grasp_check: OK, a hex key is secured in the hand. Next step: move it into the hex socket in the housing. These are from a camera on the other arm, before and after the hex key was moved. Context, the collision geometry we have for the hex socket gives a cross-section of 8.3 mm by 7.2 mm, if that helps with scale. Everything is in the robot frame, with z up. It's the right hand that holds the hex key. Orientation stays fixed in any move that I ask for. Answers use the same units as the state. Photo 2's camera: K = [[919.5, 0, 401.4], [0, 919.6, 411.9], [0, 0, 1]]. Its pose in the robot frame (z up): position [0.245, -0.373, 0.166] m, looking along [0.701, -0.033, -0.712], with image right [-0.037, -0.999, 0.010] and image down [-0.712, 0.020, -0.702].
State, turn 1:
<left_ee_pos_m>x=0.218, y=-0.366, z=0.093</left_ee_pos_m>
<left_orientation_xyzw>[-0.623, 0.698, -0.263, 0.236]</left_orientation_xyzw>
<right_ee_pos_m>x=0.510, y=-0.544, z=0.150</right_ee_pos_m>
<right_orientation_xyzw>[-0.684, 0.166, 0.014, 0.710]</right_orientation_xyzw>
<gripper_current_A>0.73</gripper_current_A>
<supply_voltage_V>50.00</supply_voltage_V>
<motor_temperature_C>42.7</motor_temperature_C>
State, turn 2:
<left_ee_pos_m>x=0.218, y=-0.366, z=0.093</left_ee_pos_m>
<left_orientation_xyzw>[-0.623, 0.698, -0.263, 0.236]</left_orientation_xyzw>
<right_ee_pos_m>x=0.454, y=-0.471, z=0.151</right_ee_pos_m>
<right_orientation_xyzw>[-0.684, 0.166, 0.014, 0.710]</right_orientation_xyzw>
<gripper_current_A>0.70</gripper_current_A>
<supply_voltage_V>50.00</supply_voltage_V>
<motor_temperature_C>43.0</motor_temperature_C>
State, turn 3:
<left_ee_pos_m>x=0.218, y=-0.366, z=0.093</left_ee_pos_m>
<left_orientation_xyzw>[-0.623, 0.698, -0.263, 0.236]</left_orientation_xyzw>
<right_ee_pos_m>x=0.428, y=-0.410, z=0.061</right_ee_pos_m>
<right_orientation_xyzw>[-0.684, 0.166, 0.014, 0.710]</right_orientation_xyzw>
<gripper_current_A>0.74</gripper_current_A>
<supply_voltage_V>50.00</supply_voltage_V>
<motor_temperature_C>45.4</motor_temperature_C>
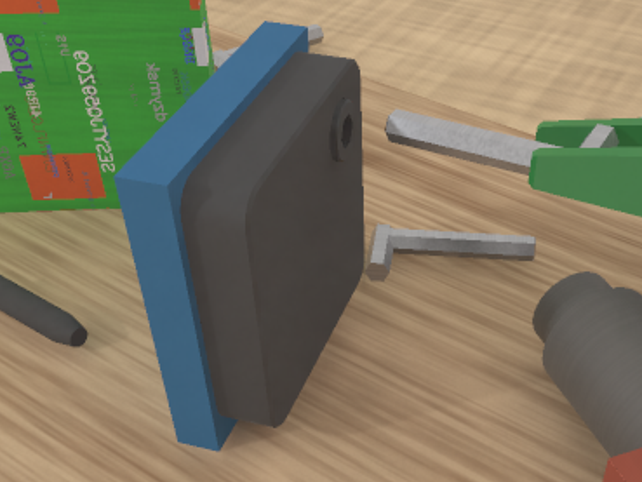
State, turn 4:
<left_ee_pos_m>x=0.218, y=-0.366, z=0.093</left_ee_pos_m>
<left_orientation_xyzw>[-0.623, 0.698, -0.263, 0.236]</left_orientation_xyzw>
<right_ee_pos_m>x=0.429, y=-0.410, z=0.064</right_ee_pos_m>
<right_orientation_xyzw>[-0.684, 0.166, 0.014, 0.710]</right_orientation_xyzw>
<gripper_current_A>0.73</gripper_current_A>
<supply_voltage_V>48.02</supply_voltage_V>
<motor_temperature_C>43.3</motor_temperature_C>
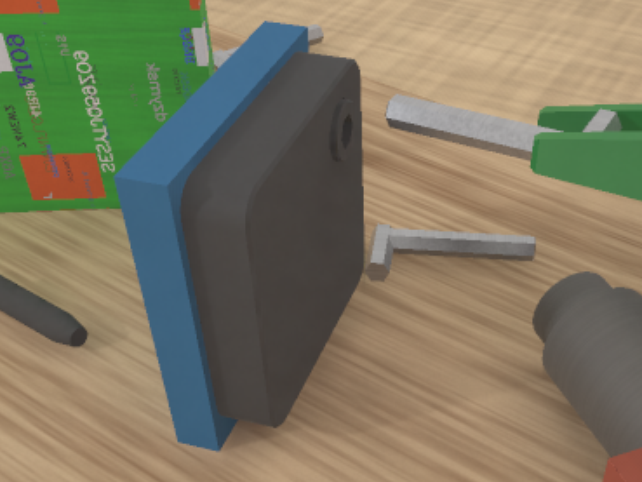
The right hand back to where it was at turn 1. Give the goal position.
x=0.510, y=-0.544, z=0.150
